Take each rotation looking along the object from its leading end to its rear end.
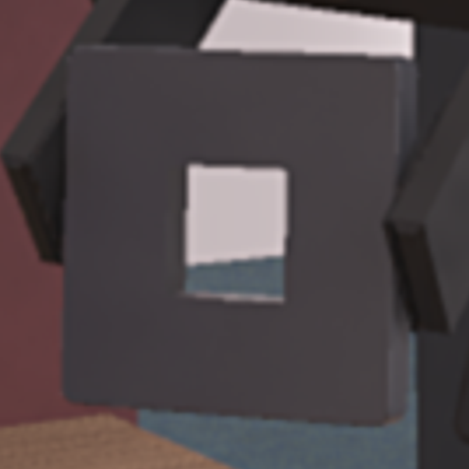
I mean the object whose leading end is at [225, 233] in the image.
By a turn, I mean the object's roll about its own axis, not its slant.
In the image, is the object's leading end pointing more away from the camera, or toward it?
toward

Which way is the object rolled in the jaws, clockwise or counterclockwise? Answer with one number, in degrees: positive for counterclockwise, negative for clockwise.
+6

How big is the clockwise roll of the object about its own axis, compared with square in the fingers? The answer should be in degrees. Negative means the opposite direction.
-6
